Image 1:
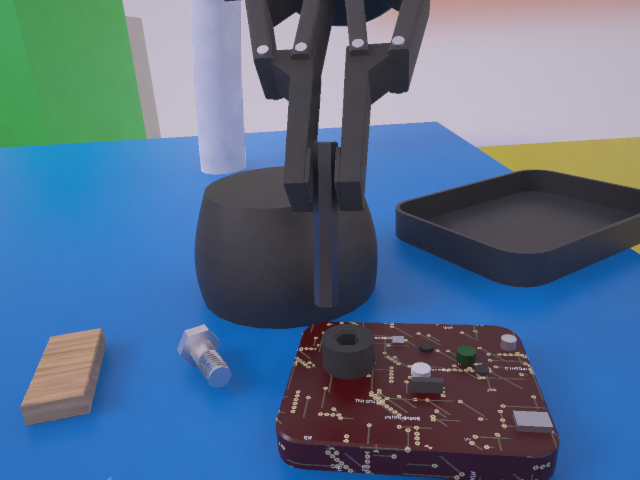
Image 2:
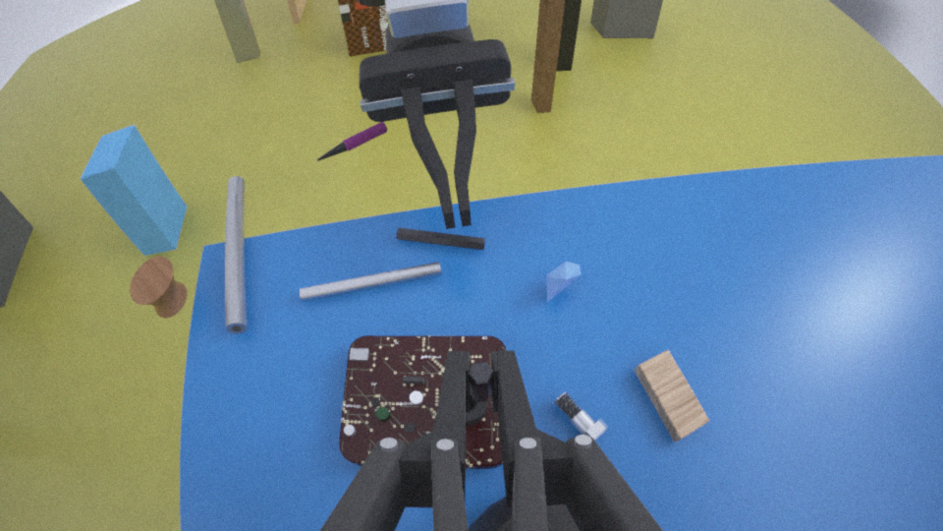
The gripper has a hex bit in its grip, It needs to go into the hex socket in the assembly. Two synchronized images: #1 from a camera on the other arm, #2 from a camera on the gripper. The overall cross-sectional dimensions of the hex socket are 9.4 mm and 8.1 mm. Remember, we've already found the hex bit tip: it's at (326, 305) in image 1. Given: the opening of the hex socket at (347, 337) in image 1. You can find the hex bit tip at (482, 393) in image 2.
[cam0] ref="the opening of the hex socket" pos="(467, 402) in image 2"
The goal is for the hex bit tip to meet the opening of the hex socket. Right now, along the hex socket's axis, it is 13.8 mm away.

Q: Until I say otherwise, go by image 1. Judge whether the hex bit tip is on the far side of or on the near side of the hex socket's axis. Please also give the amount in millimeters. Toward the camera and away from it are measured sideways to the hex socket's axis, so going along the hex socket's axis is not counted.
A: 1 mm to the far side

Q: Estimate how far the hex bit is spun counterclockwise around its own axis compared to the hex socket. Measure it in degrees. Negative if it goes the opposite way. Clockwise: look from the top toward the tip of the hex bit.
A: 4.7

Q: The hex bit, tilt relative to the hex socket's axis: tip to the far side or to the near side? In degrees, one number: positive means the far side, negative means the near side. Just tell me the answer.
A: -9.0

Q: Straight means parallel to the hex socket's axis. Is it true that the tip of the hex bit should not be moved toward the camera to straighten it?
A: Yes

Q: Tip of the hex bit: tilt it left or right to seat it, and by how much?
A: Right by 2.4°

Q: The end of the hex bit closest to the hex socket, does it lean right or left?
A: It leans left.

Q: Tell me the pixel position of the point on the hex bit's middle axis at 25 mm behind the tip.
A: (325, 239)

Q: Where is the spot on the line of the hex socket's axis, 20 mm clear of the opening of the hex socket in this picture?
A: (346, 290)

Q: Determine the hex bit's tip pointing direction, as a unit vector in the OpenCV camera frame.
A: [0.01, 0.98, 0.22]

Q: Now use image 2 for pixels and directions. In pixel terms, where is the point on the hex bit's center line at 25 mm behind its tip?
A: (481, 386)

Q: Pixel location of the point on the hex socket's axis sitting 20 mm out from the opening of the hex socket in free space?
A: (466, 390)

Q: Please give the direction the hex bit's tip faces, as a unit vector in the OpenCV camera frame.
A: [0.04, 0.42, 0.91]

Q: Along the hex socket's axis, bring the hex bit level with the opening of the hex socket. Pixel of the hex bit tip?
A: (482, 401)

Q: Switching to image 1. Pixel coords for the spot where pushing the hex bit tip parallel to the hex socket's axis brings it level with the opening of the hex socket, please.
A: (328, 337)

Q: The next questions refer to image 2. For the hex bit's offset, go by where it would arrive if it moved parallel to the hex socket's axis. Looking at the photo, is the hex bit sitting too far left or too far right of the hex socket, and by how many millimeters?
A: Too far right, 8 mm

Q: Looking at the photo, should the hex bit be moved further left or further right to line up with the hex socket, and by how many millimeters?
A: Further left, 8 mm

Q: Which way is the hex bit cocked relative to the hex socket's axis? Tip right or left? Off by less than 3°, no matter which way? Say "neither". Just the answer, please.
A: neither
